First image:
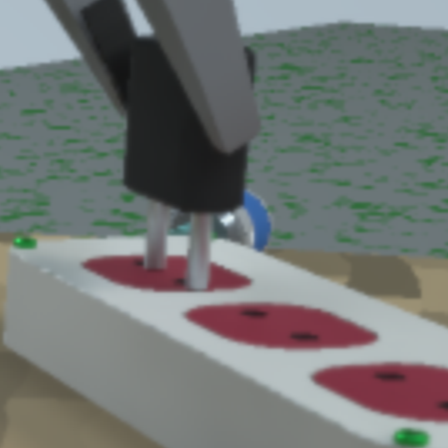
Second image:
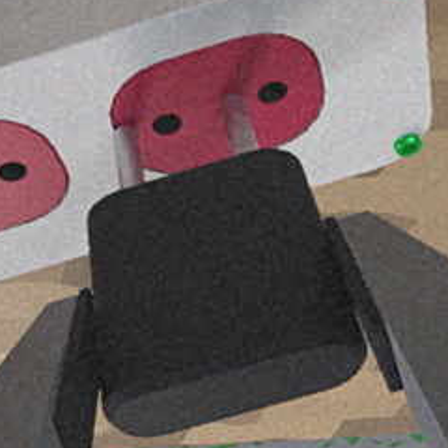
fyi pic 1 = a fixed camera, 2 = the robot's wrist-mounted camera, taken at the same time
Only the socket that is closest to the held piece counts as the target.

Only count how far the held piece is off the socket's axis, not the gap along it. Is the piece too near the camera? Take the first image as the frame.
Yes

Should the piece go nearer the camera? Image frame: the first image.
No
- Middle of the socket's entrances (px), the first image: (165, 272)
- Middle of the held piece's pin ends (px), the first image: (174, 279)
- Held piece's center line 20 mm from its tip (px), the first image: (182, 182)
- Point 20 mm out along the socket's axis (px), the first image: (172, 177)
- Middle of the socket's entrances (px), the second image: (219, 108)
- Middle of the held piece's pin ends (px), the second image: (177, 116)
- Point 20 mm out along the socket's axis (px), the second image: (246, 202)
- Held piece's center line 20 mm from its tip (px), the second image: (198, 211)
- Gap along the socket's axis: 0.2 mm
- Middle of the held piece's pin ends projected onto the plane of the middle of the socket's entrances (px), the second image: (177, 115)
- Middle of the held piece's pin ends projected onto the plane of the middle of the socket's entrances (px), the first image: (174, 280)

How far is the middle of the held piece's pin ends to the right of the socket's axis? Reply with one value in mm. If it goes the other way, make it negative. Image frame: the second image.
-7.3

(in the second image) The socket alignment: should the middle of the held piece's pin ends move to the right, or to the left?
Right
